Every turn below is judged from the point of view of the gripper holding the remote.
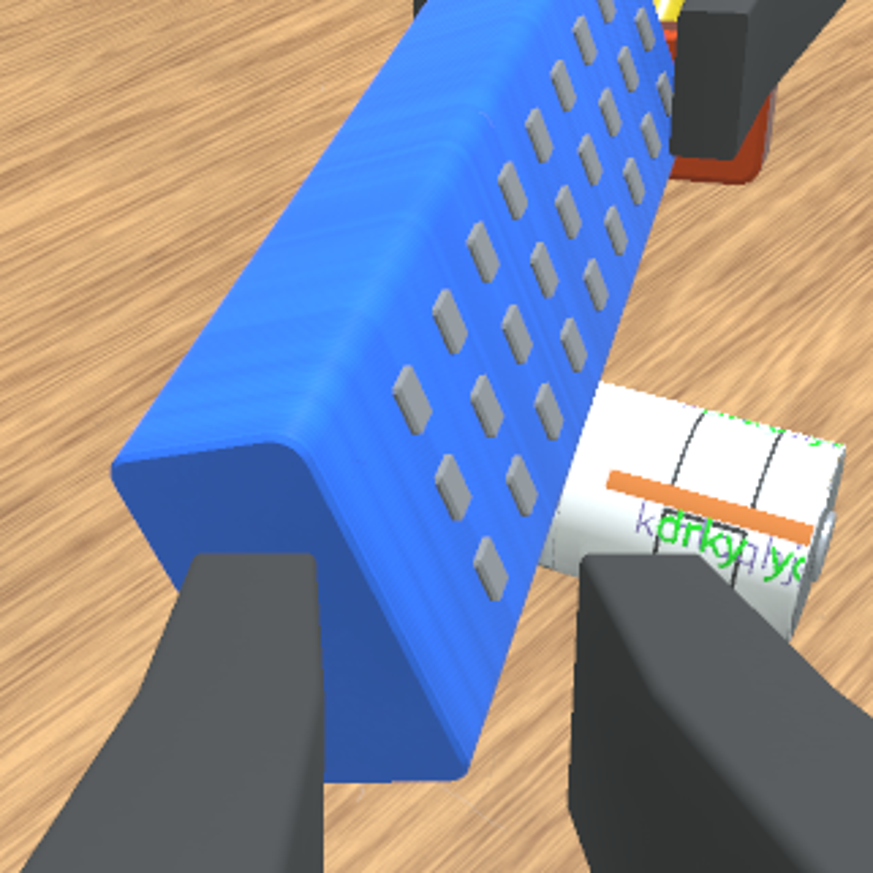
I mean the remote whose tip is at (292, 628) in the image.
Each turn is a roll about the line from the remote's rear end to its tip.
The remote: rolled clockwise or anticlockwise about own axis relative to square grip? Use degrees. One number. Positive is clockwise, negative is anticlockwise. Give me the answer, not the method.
19
